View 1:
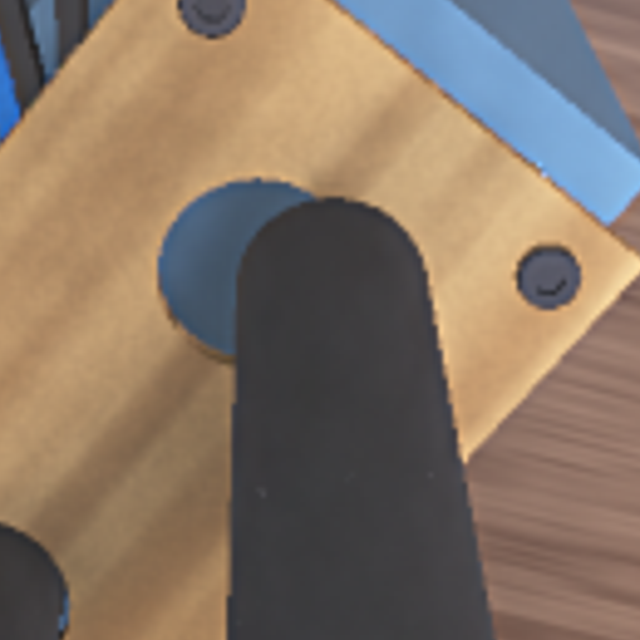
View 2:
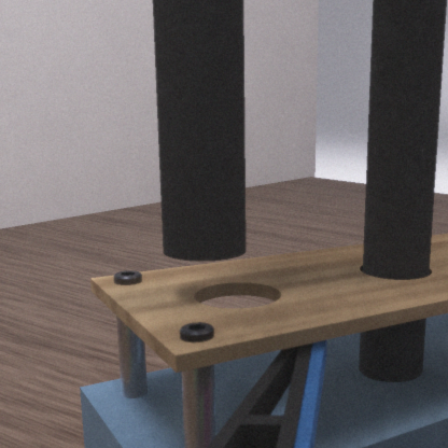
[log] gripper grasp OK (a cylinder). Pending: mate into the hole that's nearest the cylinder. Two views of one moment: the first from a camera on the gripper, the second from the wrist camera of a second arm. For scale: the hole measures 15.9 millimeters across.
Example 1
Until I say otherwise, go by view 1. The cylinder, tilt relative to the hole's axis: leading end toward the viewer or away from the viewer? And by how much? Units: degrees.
0°
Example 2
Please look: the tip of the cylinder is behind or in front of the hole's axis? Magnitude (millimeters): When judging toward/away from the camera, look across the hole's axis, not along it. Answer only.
in front, 1 mm
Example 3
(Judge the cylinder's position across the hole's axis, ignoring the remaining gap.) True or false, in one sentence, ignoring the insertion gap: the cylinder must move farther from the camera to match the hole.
True, it must move farther from the camera.
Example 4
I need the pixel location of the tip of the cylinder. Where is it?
(332, 290)
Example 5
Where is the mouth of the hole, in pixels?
(257, 275)
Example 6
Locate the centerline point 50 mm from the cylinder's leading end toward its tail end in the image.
(354, 574)
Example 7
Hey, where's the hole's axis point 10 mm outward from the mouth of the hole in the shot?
(257, 318)
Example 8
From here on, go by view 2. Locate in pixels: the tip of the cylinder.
(205, 251)
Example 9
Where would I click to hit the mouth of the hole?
(238, 294)
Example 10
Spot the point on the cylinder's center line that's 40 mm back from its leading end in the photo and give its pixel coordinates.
(199, 18)
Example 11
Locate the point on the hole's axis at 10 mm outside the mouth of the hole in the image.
(237, 242)
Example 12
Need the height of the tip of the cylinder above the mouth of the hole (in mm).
8 mm
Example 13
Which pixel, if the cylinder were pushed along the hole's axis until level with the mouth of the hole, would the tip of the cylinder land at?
(206, 293)
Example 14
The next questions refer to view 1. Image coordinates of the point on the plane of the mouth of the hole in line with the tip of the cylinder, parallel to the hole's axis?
(329, 256)
